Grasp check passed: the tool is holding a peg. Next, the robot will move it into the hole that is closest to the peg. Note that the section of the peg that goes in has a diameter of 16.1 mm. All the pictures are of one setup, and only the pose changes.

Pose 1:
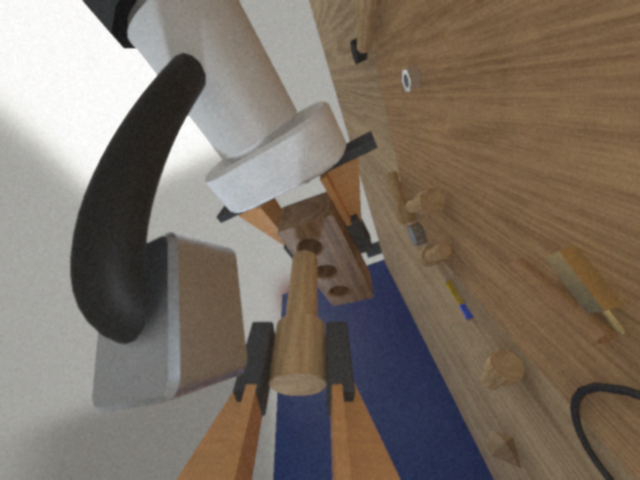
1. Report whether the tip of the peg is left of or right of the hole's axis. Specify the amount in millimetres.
left, 2.9 mm

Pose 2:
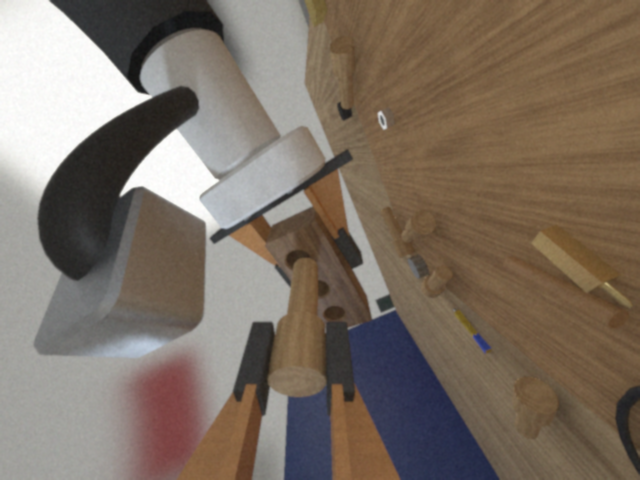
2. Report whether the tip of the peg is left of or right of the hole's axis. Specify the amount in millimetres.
right, 5.5 mm

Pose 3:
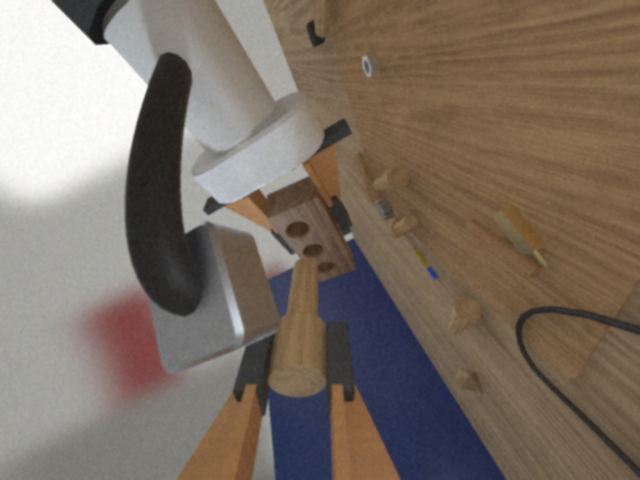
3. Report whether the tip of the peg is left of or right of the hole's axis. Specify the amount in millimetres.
right, 1.7 mm

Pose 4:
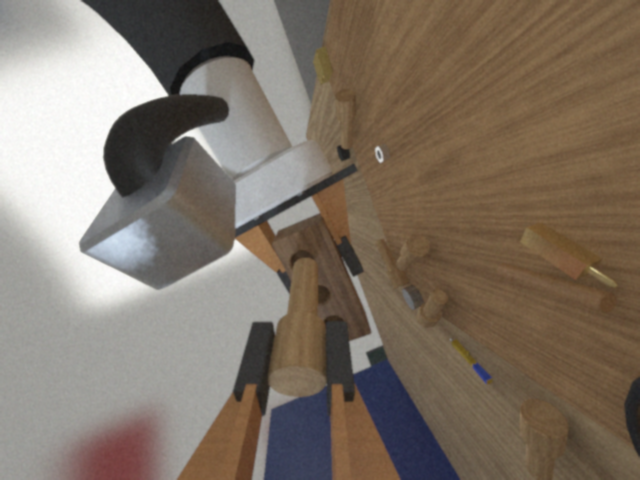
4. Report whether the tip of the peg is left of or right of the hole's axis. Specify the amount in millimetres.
right, 2.8 mm

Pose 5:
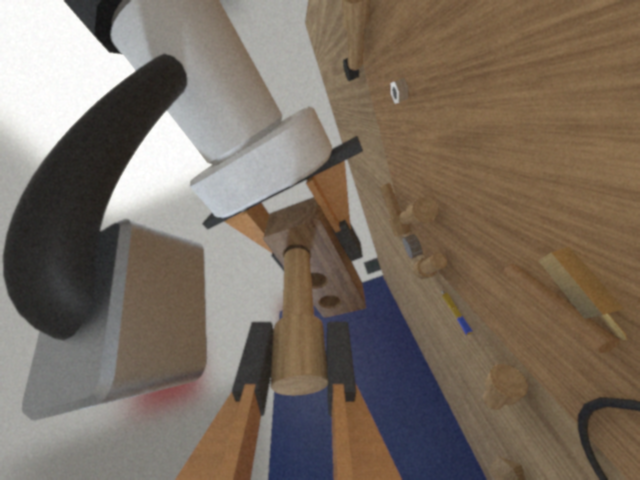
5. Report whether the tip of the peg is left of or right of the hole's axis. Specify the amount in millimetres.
0.0 mm

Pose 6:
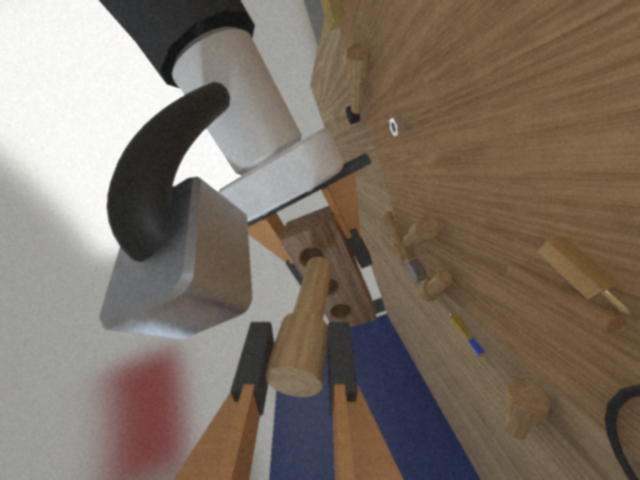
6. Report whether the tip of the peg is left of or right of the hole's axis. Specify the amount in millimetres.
right, 5.5 mm

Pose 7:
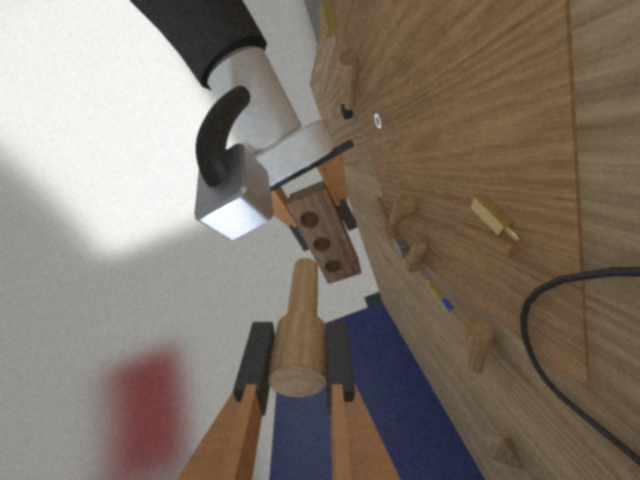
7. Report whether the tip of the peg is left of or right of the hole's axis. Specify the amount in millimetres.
0.0 mm

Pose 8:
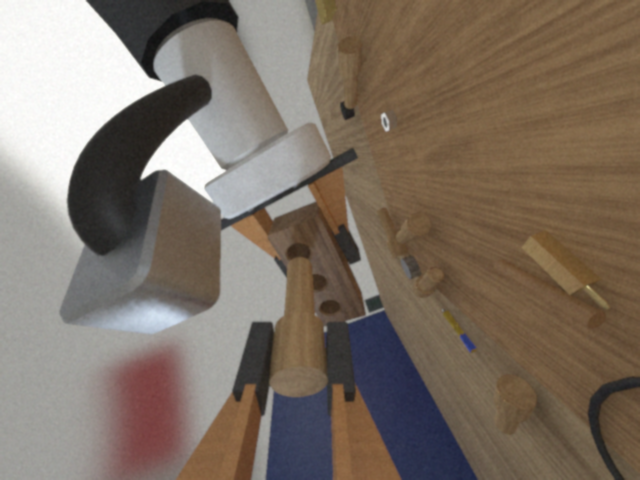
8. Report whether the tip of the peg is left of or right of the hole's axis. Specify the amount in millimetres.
right, 1.6 mm
